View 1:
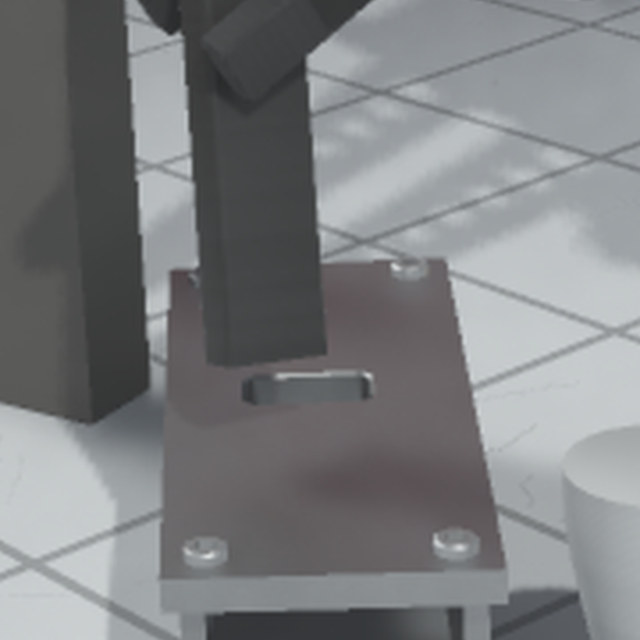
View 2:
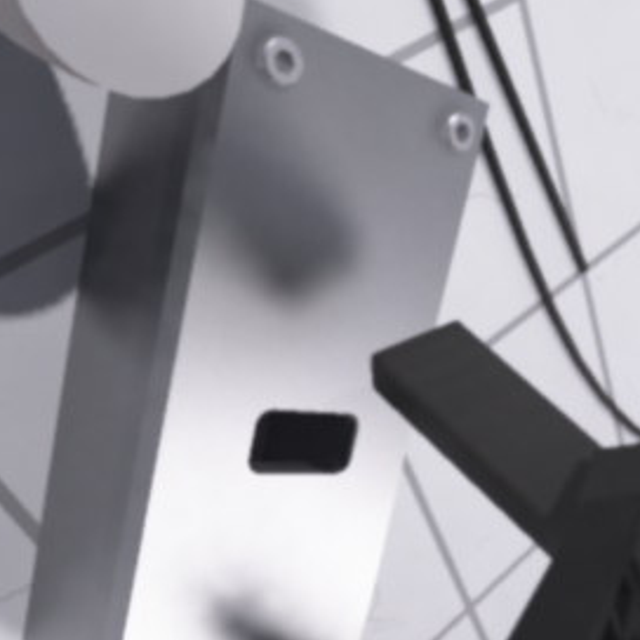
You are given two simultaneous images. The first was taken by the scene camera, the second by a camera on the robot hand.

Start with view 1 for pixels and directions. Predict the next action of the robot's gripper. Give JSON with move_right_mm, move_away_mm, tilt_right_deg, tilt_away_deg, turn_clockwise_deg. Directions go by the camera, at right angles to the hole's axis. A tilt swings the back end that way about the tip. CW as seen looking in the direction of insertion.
{"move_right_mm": 5.1, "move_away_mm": 17.7, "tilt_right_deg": 1, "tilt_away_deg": -15, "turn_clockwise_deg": 31}
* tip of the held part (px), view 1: (266,358)
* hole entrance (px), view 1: (307,387)
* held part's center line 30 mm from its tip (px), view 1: (250,124)
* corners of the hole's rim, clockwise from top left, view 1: (244,376), (369,371), (373,399), (244,404)
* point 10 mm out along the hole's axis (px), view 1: (304,318)
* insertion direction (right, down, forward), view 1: [0.09, 0.95, 0.29]
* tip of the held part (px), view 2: (417,355)
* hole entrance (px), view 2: (305,443)
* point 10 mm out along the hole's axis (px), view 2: (350,467)
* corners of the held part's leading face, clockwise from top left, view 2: (369,354), (460,317), (461,355), (373,393)
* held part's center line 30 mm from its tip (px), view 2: (555,481)
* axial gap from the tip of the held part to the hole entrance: 12 mm
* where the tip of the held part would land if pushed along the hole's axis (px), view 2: (361,329)
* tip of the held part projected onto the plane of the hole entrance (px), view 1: (271,445)
